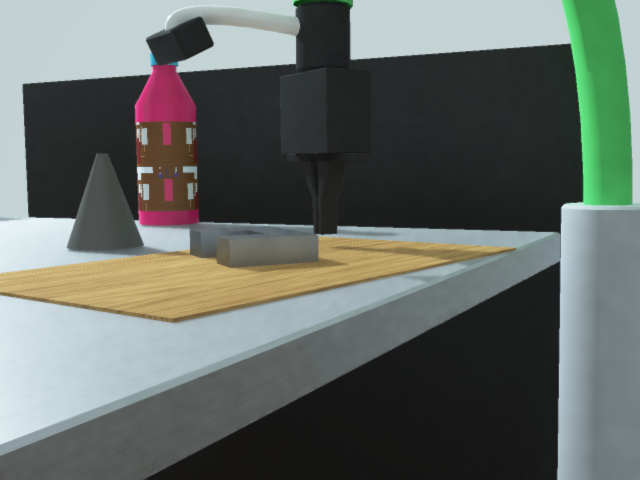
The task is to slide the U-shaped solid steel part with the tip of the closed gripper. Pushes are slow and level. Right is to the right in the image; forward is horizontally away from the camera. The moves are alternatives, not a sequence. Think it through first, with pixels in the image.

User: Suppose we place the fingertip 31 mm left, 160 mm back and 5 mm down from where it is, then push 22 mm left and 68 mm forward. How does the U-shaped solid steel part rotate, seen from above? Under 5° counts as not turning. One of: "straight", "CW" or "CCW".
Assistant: Center of mass: (256, 244)
Path: (275, 266) to (249, 254)
Looking along the push, its line passes 9 mm left of the center of mass.
Pushing on the left turns it clockwise.
Answer: CW

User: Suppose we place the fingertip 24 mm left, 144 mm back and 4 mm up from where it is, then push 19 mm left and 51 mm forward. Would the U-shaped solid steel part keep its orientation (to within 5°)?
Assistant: Center of mass: (256, 244)
Path: (288, 248) to (263, 240)
Looking along the push, its line passes 1 mm left of the center of mass.
That leaves almost no lever to turn it.
Answer: Yes

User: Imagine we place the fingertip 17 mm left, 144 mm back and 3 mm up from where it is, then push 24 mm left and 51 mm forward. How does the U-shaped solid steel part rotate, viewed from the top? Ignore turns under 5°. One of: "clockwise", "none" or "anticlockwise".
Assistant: Center of mass: (256, 244)
Path: (298, 250) to (265, 242)
Looking along the push, its line passes 2 mm left of the center of mass.
That leaves almost no lever to turn it.
Answer: none

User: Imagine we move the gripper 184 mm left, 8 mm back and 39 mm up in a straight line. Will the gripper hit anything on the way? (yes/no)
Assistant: Path of the gripper's tip: (325, 233) to (86, 187)
Height above the table: 10 mm to 49 mm
Nothing is in the way.
Answer: no

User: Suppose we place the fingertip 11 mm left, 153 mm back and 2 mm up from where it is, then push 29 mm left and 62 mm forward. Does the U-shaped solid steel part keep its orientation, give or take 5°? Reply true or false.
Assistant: Center of mass: (256, 244)
Path: (308, 252) to (267, 243)
The line of the push goes through the center of mass.
That leaves almost no lever to turn it.
Answer: true
